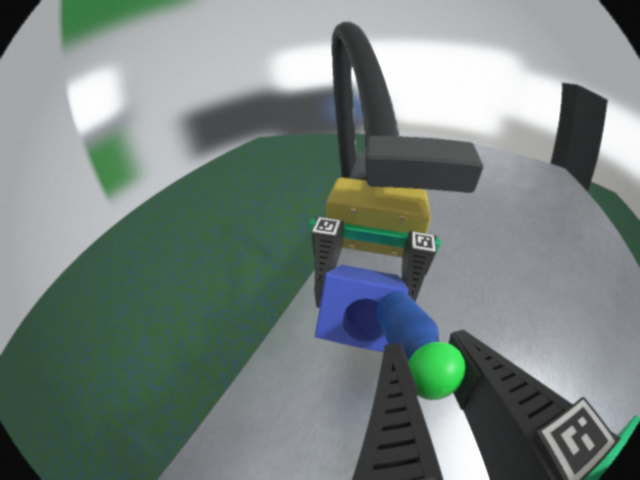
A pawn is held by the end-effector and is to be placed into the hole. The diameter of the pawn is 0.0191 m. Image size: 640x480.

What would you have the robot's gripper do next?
Tilt the pawn's back end 9 degrees left and 5 degrees to the near side, pivoting on its leading end. Shift the pawn 15.3 mm left and 5.8 mm to the far side. Then guide it straight in.
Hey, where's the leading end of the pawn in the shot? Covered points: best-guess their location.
[395, 310]
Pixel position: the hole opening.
[365, 320]
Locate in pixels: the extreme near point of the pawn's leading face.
[394, 292]
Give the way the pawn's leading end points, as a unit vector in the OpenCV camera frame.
[0.08, -0.05, 1.00]
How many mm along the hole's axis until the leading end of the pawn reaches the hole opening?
4.0 mm
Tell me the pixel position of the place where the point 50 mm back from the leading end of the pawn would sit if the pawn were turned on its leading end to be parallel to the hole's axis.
[407, 358]
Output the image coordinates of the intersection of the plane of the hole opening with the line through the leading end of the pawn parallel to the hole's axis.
[394, 307]
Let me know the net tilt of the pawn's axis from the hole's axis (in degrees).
10 degrees
